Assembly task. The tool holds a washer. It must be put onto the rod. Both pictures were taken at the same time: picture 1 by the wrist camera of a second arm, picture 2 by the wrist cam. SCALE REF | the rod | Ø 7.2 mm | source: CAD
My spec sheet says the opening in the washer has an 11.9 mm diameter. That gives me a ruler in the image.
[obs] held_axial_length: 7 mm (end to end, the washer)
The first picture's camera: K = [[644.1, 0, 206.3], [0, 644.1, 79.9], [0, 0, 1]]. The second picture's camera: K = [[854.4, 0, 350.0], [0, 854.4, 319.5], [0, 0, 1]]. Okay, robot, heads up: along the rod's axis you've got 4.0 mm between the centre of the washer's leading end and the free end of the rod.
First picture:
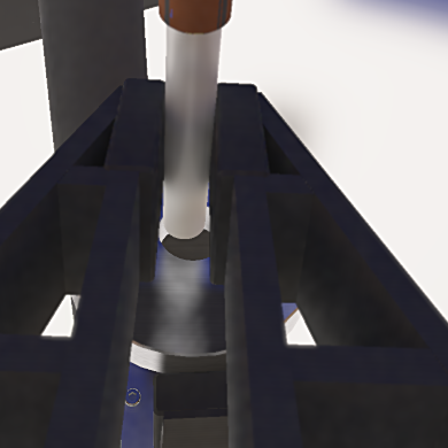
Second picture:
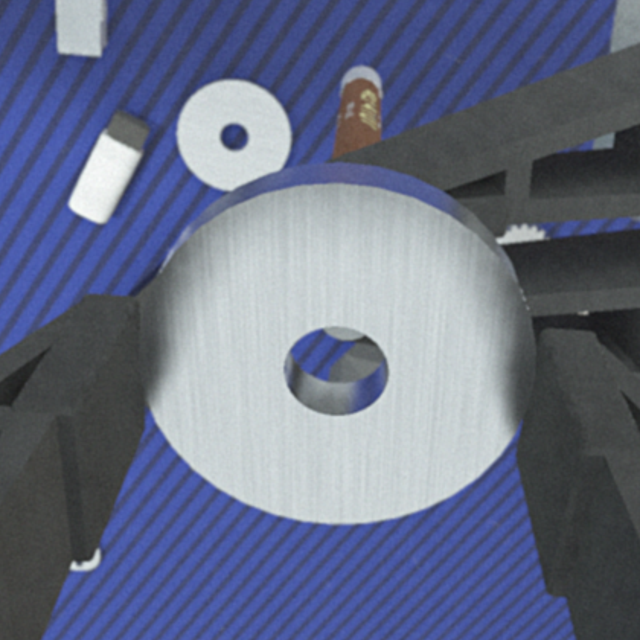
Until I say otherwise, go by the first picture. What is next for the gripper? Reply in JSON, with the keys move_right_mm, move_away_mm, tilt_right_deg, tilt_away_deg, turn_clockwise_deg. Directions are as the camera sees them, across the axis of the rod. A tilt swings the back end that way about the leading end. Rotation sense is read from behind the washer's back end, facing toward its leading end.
{"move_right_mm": -1.5, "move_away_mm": -0.9, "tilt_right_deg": 0, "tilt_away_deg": 0, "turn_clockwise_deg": 0}
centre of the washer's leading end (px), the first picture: [192, 231]
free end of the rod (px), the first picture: [184, 221]
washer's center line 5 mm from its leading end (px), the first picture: [191, 247]
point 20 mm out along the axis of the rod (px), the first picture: [181, 284]
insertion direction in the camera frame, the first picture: [0.05, -0.75, -0.66]
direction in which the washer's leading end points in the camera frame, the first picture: [0.05, -0.75, -0.66]
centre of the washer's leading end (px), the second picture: [338, 341]
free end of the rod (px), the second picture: [347, 314]
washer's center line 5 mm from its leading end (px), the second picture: [336, 363]
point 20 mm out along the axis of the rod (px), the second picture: [341, 407]
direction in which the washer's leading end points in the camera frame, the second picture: [0.03, -0.48, 0.88]
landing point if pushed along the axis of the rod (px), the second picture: [339, 325]
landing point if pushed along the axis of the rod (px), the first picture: [193, 217]
